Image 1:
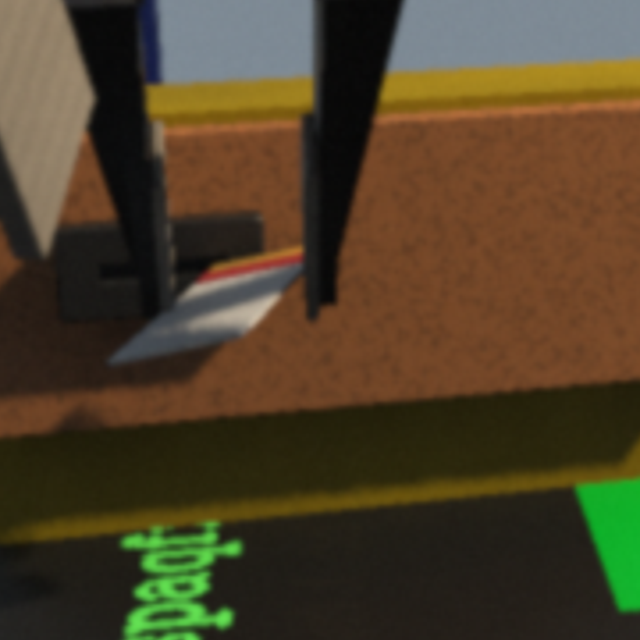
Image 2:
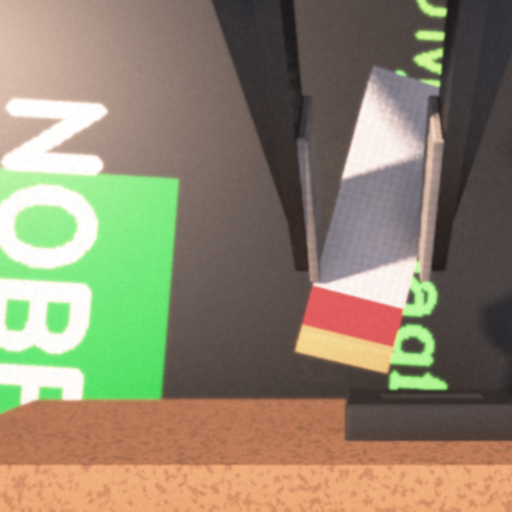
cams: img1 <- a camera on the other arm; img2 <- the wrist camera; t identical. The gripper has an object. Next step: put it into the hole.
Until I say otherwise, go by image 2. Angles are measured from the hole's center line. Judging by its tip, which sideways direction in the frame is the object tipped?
Left

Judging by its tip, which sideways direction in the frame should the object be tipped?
Right

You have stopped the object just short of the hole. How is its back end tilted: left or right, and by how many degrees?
Right, 14.9°

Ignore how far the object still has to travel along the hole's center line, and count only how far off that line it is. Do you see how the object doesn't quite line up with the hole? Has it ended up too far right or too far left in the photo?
It's ended up too far left.

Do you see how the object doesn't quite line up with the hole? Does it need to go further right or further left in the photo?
It needs to go further right.

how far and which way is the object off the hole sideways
13.3 mm left

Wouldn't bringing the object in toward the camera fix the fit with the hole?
No

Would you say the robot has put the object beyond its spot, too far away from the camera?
No

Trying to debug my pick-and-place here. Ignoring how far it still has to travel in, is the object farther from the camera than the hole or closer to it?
Closer
